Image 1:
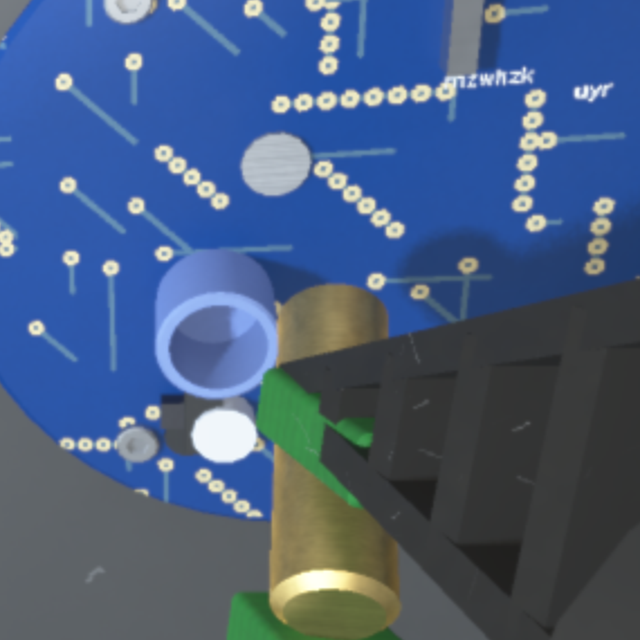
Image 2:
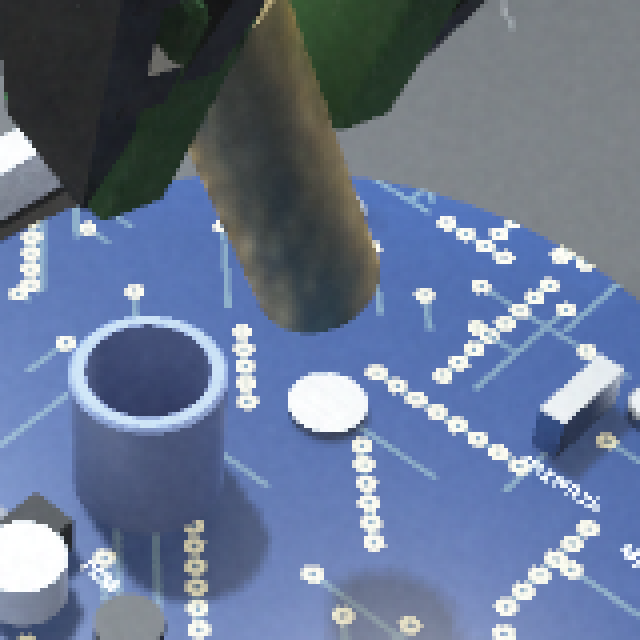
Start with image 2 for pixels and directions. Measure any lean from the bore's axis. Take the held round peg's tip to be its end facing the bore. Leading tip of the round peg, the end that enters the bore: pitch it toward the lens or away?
Toward the lens
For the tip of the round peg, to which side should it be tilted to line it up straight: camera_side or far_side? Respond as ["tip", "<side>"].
["tip", "camera_side"]
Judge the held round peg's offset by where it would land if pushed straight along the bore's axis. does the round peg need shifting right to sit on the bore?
no
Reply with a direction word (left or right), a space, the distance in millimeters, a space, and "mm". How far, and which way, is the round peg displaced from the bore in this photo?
right 14.0 mm
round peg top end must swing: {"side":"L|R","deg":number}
{"side":"R","deg":16}
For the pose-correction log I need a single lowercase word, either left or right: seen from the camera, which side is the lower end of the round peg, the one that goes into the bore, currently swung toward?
right
